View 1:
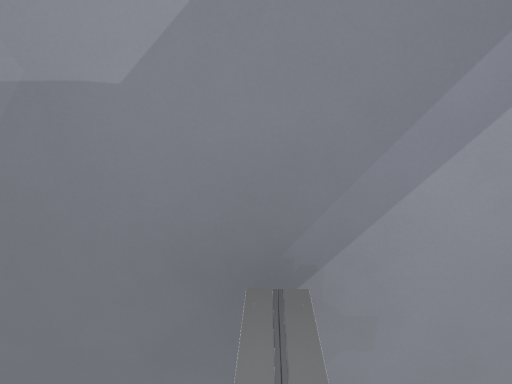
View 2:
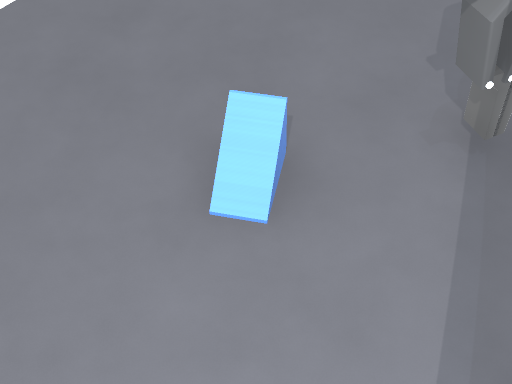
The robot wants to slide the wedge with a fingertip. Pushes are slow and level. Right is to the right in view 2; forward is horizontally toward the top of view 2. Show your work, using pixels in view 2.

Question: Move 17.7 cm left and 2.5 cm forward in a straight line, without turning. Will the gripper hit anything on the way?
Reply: Path of the gripper's tip: (483, 125) to (213, 102)
Height above the table: 1.5 cm to 1.5 cm
Nothing is in the way.
Answer: No.
